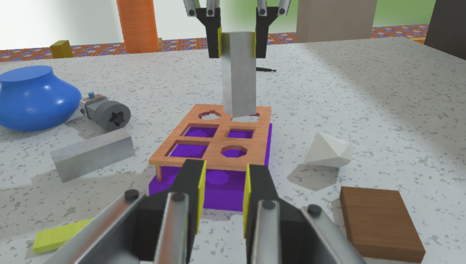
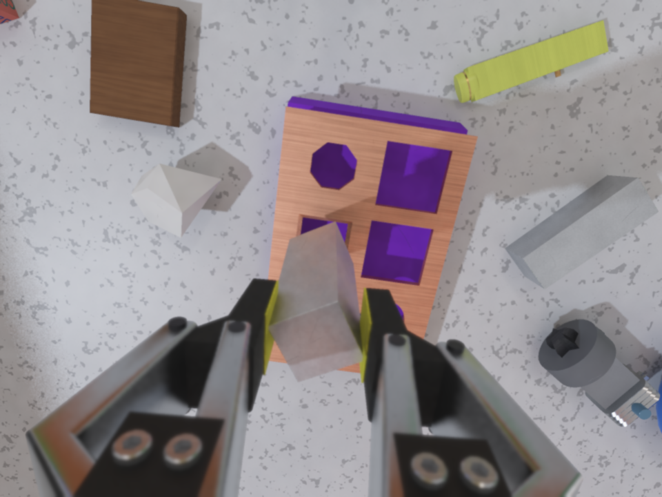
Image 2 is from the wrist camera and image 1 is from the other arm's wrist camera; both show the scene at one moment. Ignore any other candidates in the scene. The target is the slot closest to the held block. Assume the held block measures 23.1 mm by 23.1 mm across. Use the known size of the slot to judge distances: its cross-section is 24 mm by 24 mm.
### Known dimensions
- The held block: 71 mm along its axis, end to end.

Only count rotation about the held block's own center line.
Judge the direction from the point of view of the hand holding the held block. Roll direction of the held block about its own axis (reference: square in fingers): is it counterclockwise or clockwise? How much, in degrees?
counterclockwise, 27 deg
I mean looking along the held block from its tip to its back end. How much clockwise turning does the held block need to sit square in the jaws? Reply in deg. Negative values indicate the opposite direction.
-27
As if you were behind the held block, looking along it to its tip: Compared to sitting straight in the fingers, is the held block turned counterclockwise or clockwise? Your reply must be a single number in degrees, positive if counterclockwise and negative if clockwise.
27
